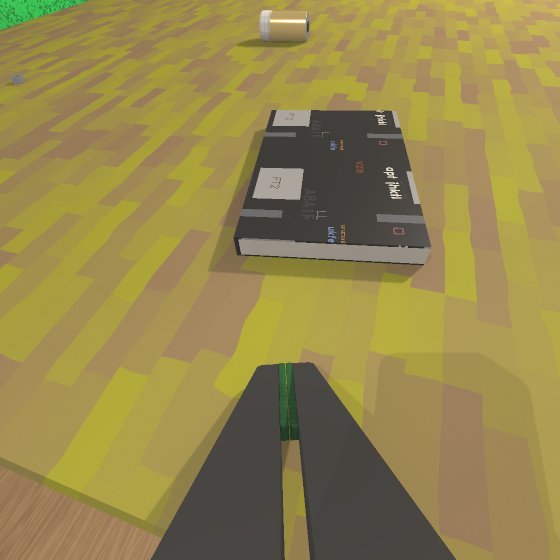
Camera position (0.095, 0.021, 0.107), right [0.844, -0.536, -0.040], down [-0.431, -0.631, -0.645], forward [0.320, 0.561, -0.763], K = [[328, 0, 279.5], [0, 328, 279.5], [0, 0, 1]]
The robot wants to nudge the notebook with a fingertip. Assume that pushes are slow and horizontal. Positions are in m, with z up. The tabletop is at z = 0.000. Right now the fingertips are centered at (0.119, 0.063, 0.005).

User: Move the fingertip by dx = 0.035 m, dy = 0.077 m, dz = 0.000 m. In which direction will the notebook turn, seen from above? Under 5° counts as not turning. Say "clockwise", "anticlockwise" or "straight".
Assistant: clockwise

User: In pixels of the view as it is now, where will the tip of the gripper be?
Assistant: (259, 212)

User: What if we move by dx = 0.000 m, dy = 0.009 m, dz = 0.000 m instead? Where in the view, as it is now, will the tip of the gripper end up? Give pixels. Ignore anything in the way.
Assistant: (271, 347)
